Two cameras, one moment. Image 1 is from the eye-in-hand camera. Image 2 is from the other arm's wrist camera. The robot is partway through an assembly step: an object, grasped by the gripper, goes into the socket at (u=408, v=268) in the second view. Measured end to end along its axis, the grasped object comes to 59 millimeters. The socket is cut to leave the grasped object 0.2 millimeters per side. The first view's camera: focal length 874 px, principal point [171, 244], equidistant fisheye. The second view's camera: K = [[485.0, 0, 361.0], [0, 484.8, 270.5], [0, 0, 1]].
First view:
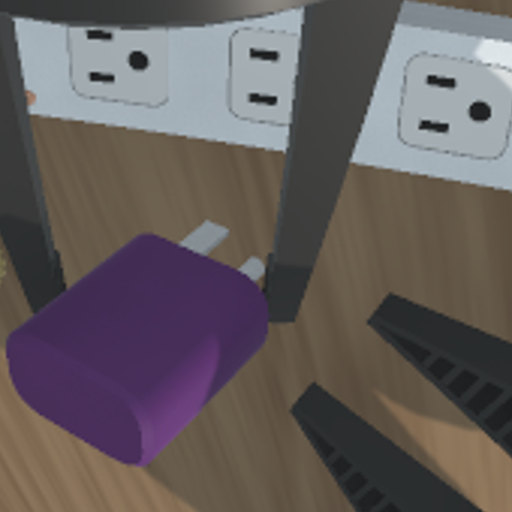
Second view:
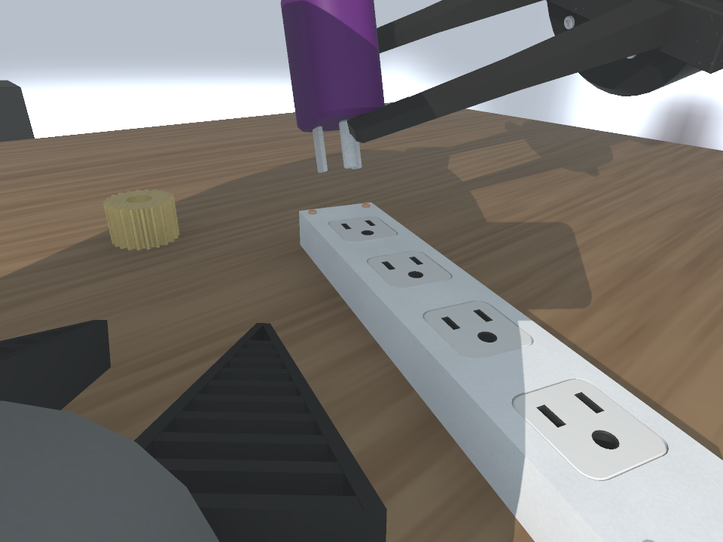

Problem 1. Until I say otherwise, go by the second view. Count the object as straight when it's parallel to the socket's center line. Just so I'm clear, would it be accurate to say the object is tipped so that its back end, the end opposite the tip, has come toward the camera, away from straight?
No
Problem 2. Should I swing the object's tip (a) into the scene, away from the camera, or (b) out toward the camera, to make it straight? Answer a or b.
a
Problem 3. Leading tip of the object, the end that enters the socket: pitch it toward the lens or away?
Away
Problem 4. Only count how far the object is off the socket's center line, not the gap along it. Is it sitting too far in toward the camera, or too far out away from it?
Too far in toward the camera
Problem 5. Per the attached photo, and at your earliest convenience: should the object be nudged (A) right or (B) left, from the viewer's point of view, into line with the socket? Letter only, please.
A
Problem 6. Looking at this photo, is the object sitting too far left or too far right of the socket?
It's sitting too far left.
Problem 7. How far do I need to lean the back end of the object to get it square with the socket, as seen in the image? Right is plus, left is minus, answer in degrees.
9°
